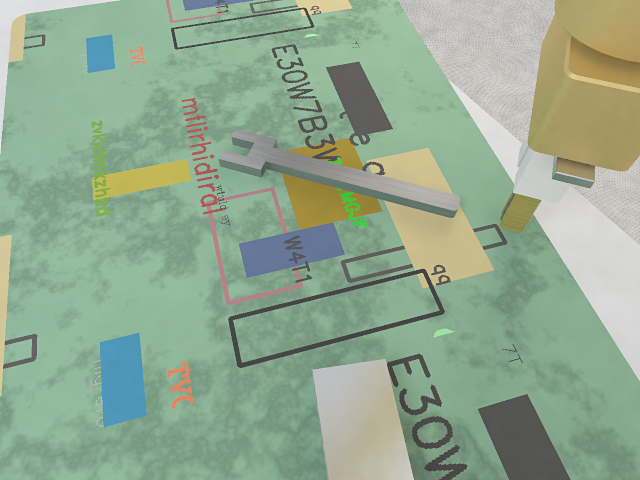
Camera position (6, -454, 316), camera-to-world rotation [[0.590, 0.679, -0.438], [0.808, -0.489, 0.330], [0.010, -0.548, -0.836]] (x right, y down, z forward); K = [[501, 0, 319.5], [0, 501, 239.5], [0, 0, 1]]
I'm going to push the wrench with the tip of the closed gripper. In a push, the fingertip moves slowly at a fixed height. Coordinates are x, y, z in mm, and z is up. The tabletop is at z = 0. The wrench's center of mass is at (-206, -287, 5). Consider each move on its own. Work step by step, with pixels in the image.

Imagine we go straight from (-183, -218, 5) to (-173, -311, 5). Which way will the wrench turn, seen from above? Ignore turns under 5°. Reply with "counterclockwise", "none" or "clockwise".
Center of mass: (327, 173)
Path: (410, 153) to (328, 212)
Looking along the push, its line passes 30 mm left of the center of mass.
Pushing on the left turns it clockwise.
Answer: clockwise

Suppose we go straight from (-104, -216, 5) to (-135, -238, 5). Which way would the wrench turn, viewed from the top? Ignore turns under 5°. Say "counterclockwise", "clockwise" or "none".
Center of mass: (327, 173)
Path: (481, 213) to (431, 200)
Looking along the push, its line passes 1 mm left of the center of mass.
That leaves almost no lever to turn it.
Answer: none

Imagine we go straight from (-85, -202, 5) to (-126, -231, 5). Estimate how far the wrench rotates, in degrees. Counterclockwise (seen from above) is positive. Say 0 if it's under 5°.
Center of mass: (327, 173)
Path: (511, 221) to (447, 204)
The line of the push goes through the center of mass.
That leaves almost no lever to turn it.
Answer: 0

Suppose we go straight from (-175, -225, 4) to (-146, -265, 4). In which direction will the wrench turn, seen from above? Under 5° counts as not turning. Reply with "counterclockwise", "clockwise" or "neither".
Center of mass: (327, 173)
Path: (410, 163) to (396, 208)
Looking along the push, its line passes 61 mm left of the center of mass.
Pushing on the left turns it clockwise.
Answer: clockwise

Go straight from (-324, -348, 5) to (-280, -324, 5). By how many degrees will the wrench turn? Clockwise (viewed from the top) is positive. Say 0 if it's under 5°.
Center of mass: (327, 173)
Path: (191, 120) to (241, 138)
Looking along the push, its line passes 3 mm left of the center of mass.
That leaves almost no lever to turn it.
Answer: 0
